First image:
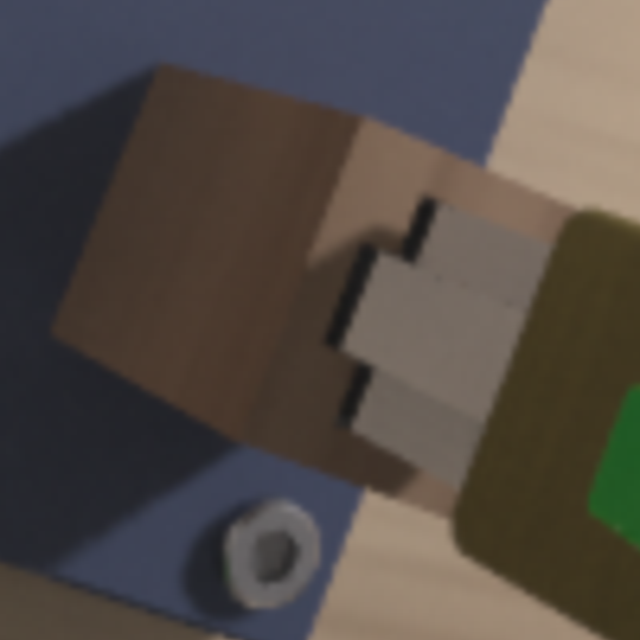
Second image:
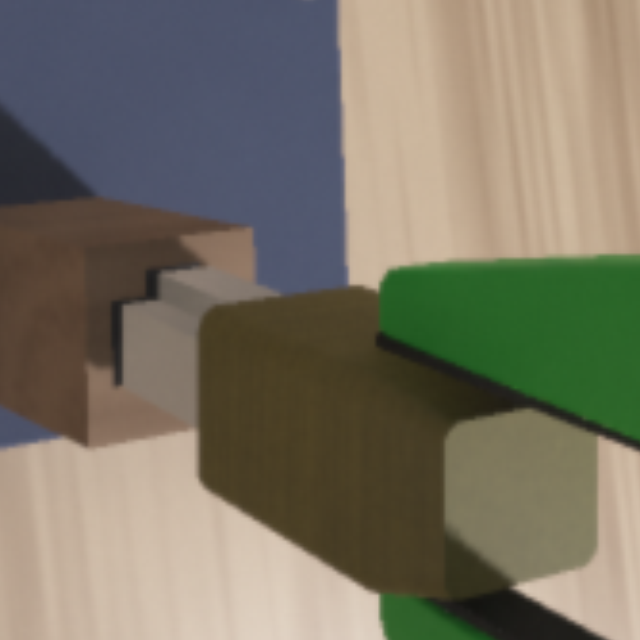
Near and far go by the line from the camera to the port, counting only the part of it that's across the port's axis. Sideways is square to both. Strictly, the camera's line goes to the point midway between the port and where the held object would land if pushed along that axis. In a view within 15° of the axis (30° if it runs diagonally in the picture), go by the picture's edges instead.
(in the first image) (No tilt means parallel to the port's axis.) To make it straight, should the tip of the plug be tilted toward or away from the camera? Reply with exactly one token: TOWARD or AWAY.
AWAY
